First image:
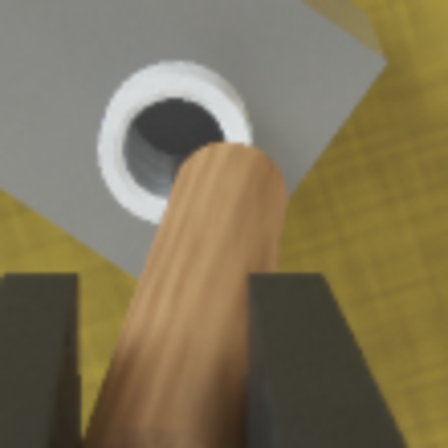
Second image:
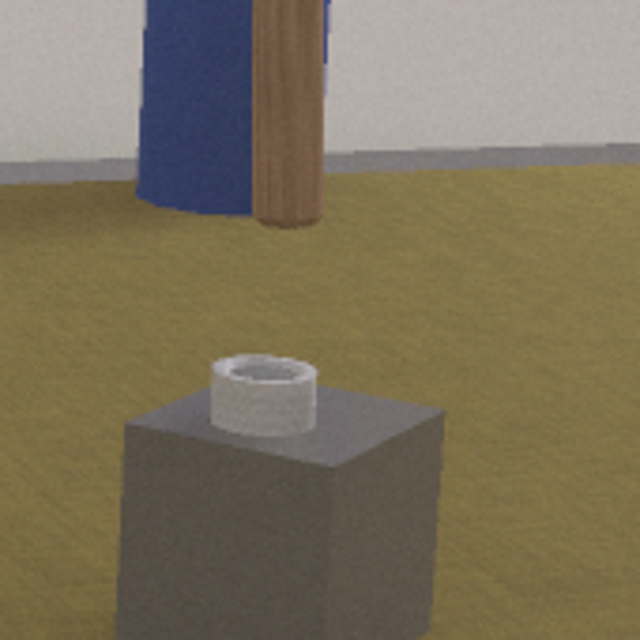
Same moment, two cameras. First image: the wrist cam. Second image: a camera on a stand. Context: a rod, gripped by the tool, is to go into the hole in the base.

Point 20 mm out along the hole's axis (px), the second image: (271, 258)
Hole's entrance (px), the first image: (174, 151)
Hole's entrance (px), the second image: (265, 369)
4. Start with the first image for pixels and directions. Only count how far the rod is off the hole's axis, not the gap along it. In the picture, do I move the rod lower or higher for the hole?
Move it lower in the picture.
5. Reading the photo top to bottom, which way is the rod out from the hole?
Toward the top
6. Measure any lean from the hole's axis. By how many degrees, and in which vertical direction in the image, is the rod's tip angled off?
3° up
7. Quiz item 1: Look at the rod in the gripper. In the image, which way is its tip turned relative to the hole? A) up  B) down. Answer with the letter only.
A
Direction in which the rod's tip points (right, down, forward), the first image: [0.11, -0.33, 0.94]
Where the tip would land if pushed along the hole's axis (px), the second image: (278, 379)
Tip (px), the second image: (287, 225)
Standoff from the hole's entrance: 27.4 mm
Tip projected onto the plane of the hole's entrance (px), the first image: (230, 137)
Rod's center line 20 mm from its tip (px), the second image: (287, 109)
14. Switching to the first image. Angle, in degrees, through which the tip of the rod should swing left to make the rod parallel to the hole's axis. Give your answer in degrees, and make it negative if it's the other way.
4
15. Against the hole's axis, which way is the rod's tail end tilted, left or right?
Left
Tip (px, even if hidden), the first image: (230, 191)
